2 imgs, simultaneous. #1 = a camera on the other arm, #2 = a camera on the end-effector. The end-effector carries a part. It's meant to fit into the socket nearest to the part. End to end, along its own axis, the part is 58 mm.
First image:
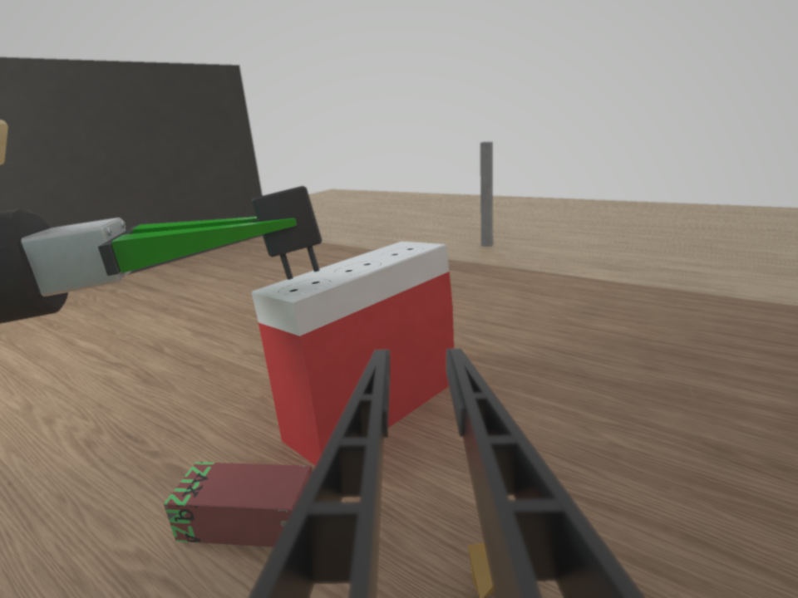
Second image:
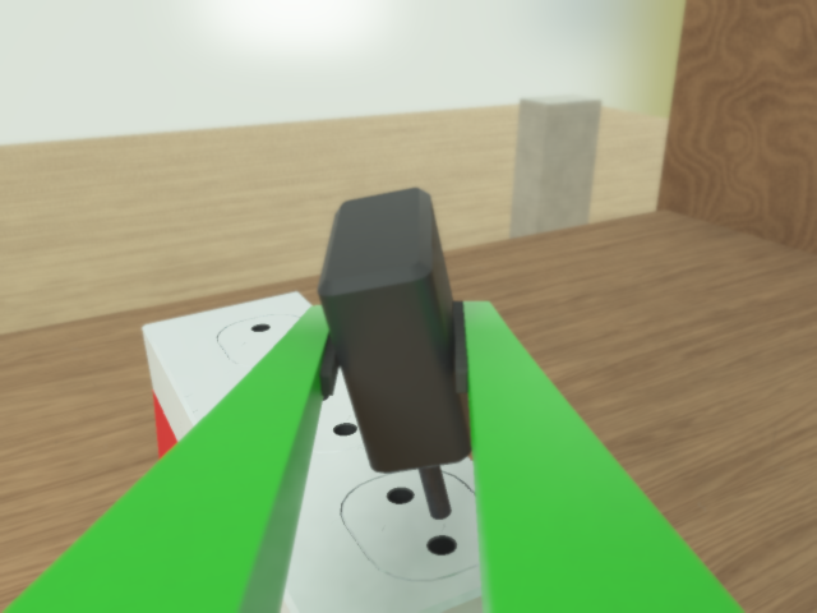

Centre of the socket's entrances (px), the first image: (304, 286)
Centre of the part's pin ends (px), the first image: (303, 275)
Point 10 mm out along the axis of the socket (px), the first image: (302, 272)
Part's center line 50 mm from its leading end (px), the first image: (282, 204)
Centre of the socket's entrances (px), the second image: (420, 519)
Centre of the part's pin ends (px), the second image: (440, 481)
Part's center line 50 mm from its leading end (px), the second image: (386, 270)
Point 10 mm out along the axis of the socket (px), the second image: (418, 480)
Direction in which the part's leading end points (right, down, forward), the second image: [0.21, 0.86, 0.47]
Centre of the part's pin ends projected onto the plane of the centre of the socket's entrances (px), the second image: (441, 517)
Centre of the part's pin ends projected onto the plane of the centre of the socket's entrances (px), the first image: (306, 287)
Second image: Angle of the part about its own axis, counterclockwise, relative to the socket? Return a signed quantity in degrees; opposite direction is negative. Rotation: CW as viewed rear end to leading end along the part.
-28.3
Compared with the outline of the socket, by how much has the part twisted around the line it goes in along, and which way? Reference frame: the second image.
Clockwise, 28.3°.
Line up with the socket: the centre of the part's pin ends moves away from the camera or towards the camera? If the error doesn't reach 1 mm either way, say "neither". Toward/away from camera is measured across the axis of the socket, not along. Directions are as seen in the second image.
neither
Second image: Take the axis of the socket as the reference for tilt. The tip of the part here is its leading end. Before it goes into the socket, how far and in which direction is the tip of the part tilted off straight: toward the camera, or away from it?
5.0° away from the camera
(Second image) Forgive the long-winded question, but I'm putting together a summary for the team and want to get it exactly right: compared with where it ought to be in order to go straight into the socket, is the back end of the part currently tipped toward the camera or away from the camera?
Toward
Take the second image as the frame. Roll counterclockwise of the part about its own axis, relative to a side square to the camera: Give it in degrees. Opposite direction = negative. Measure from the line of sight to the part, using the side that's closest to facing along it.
-8.5
